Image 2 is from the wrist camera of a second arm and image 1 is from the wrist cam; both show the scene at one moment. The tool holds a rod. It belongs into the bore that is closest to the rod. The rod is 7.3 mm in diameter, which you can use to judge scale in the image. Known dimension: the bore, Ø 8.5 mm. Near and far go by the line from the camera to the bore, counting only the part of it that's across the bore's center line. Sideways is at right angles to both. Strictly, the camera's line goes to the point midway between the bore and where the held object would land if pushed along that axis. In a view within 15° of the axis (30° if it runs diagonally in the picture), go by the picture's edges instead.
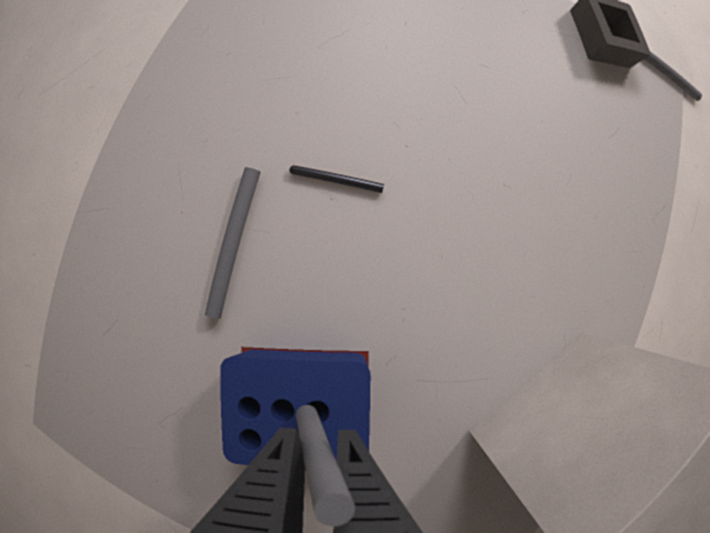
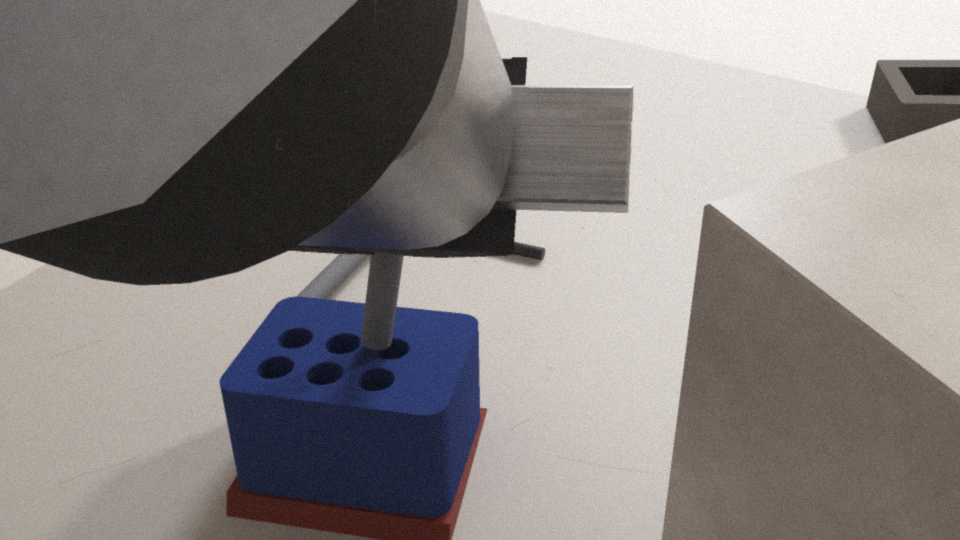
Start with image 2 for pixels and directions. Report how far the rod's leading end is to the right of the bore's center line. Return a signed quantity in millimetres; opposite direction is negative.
-3.4
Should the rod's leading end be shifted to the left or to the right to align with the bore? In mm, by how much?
Right, 3.4 mm
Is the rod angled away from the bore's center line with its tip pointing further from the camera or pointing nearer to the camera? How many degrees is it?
Further, 4°
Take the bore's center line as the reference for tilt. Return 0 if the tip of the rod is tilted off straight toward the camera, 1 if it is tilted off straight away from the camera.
1
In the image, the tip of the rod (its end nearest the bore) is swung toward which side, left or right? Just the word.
left
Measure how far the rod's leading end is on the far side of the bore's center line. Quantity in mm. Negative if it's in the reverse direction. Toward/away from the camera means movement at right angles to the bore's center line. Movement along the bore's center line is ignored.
0.6
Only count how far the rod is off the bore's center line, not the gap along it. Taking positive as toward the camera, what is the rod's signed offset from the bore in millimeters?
-0.6 mm
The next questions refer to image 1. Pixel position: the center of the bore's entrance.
(317, 412)
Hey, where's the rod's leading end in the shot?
(306, 415)
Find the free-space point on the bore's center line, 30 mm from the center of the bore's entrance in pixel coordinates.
(307, 440)
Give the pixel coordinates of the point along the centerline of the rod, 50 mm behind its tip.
(324, 476)
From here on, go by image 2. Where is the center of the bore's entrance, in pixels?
(391, 348)
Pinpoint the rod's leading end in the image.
(376, 340)
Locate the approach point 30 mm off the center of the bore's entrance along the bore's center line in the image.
(382, 238)
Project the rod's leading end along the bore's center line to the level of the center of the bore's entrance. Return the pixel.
(376, 348)
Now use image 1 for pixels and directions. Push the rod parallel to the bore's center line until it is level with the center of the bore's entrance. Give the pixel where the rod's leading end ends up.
(307, 413)
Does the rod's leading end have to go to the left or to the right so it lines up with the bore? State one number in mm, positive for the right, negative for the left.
3.0
